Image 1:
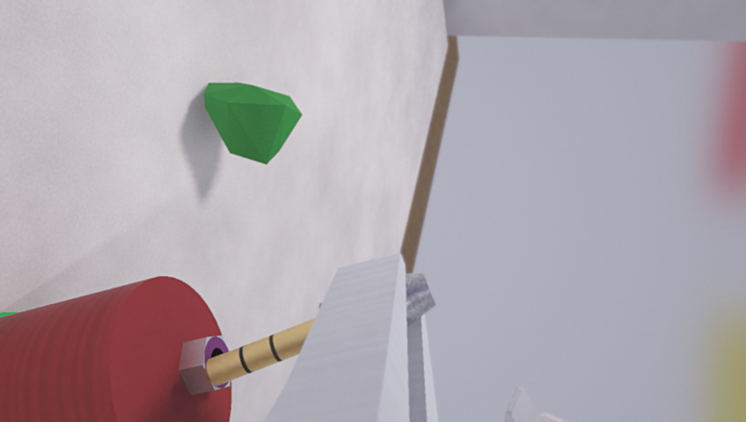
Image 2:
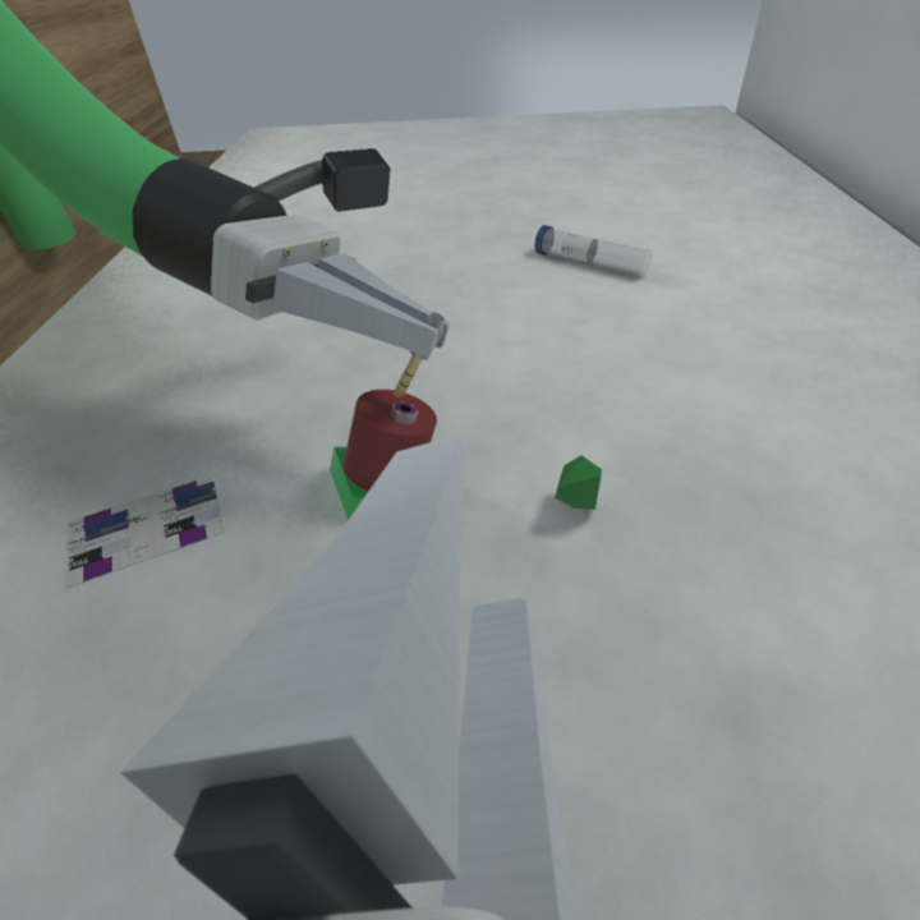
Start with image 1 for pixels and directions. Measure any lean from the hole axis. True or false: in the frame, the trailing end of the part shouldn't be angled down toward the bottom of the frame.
False
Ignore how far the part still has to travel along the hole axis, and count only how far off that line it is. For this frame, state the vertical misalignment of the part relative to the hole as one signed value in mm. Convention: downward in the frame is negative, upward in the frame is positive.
-2 mm
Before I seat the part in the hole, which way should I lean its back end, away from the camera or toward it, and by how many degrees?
Toward the camera, by 7 degrees.
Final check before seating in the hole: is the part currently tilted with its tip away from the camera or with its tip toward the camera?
It is tilted with its tip 7° toward the camera.
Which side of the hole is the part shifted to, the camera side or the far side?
The camera side, 9 mm.
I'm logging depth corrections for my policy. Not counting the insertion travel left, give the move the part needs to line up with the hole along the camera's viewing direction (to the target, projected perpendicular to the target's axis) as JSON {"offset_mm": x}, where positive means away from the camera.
{"offset_mm": 9}
